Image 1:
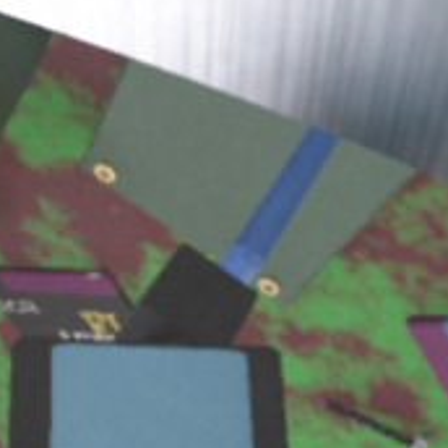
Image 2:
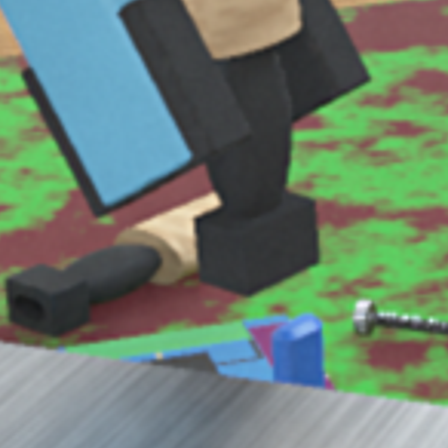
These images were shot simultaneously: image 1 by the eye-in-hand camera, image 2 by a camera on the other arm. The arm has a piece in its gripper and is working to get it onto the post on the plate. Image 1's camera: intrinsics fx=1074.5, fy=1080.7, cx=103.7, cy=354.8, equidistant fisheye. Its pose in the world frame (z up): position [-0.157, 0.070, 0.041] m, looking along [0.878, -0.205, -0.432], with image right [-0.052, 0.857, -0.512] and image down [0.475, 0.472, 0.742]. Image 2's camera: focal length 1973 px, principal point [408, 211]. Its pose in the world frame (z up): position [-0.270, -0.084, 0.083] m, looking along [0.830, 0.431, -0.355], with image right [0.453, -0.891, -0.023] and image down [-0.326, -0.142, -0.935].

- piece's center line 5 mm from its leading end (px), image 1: [178, 326]
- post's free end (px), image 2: [296, 322]
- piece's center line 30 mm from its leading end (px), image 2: [239, 67]
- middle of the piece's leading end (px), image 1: [198, 294]
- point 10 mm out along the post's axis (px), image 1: [198, 330]
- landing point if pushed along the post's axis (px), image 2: [264, 349]
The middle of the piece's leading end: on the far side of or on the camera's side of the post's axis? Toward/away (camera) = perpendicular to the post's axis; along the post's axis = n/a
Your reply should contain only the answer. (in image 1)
camera's side
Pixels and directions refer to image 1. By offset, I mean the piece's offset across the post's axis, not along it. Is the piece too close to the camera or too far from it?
Too close
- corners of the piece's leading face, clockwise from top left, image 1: [184, 238], [262, 293], [210, 345], [140, 295]
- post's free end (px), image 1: [236, 271]
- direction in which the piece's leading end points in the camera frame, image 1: [0.49, -0.74, 0.47]
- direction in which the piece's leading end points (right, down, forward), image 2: [0.07, 0.92, 0.37]
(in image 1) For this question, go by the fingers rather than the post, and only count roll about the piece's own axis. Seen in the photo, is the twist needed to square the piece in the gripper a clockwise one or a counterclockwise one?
It's a counterclockwise twist.
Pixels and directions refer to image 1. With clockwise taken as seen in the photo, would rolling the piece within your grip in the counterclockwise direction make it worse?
No
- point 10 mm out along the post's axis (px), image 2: [293, 258]
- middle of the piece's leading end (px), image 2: [260, 272]
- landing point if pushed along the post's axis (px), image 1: [244, 223]
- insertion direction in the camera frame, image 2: [0.02, 0.93, 0.36]
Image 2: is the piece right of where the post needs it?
no
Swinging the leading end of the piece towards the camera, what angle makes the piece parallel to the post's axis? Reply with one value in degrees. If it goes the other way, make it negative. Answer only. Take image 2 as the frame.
1
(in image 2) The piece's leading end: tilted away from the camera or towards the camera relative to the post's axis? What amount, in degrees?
away, 1°
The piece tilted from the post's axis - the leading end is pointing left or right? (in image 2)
right
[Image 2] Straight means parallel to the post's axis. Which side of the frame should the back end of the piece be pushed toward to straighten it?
Right
